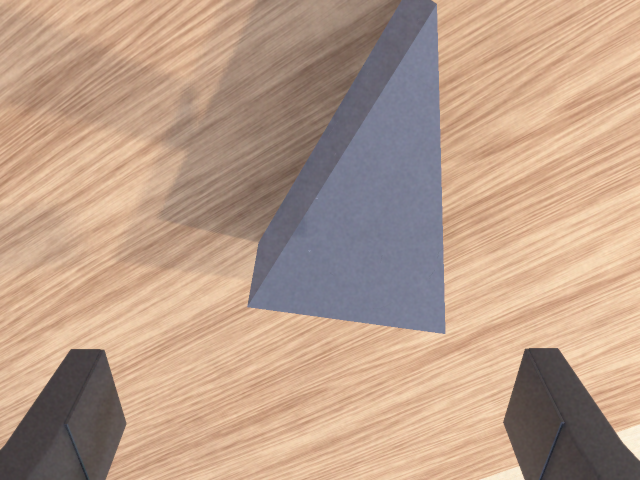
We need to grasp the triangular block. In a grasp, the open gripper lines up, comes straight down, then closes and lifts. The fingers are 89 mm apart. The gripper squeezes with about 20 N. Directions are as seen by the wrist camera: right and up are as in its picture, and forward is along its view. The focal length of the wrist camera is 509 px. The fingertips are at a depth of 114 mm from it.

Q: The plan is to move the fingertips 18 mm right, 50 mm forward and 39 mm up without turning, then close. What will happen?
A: It's held firmly, and lifts cleanly.
